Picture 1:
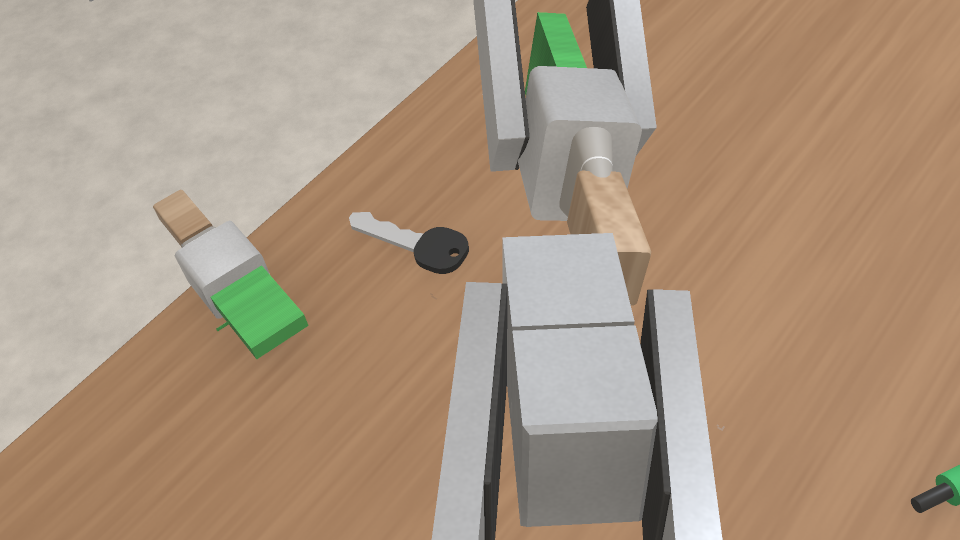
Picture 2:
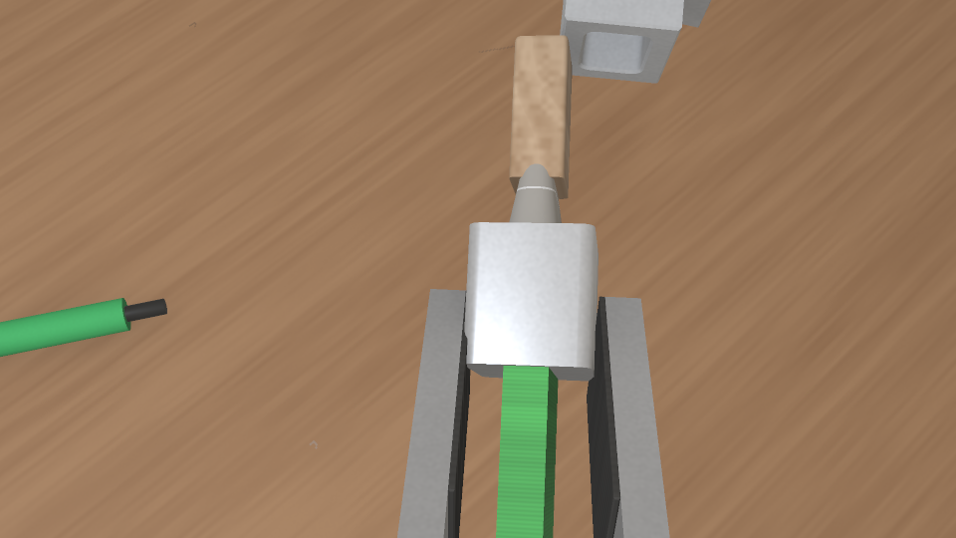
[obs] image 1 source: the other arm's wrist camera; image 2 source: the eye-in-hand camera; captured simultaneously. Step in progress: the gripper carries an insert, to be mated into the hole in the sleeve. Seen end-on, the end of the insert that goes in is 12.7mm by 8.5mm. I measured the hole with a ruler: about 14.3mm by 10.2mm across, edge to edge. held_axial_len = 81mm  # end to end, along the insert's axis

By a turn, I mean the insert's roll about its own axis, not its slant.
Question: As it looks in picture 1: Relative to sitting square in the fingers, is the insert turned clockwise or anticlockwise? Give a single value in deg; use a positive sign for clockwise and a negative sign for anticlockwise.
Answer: 7
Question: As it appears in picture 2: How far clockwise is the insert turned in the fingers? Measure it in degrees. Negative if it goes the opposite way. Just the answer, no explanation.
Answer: -7
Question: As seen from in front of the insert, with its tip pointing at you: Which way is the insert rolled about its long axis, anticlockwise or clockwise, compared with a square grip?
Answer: clockwise
